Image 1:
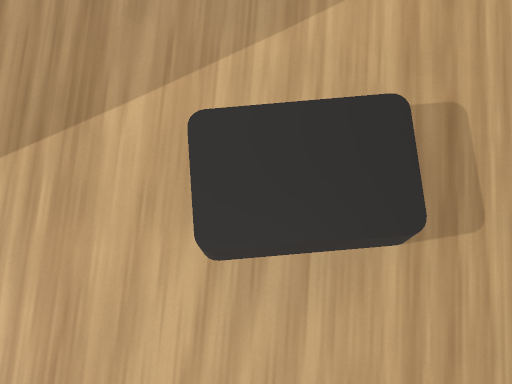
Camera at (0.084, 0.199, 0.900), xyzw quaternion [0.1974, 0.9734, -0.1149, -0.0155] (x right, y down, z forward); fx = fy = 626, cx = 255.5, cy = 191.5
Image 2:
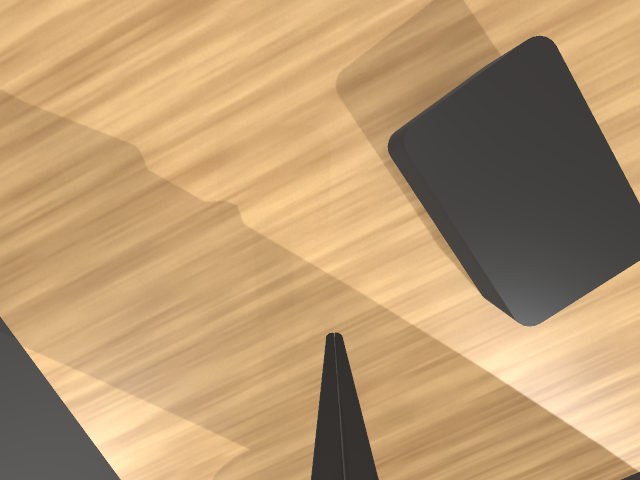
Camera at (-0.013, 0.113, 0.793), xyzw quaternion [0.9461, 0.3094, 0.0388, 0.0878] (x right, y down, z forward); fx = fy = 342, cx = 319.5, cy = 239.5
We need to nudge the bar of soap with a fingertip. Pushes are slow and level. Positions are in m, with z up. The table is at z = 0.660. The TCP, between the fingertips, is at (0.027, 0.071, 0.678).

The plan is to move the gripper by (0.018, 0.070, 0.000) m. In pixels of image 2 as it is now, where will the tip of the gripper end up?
(499, 210)

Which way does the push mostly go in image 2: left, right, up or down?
right

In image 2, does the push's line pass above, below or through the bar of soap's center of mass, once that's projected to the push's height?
Through it

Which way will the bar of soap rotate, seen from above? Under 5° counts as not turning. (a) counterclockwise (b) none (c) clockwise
b
